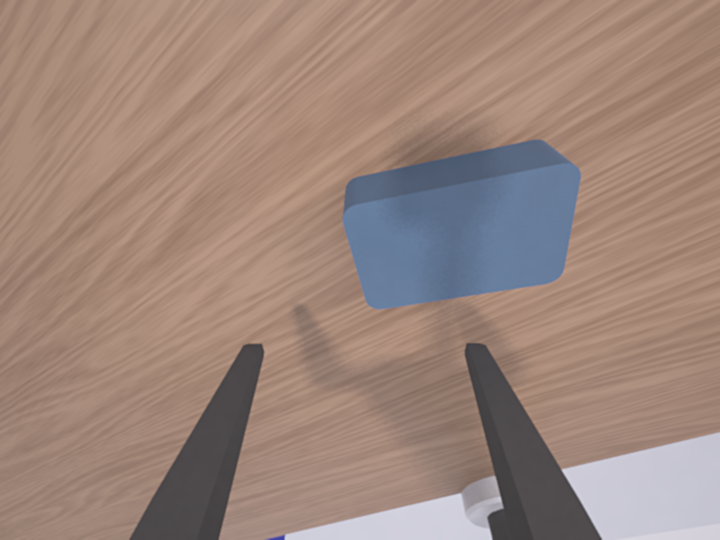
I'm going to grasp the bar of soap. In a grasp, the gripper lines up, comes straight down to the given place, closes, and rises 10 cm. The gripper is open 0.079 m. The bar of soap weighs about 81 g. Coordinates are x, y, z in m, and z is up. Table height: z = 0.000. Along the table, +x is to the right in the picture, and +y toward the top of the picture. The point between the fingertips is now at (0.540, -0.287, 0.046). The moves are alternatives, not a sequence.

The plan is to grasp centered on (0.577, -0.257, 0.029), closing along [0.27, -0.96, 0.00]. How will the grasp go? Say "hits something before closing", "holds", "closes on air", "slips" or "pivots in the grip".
closes on air

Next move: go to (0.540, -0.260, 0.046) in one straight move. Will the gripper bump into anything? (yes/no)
no

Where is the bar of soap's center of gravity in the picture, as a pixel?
(452, 231)
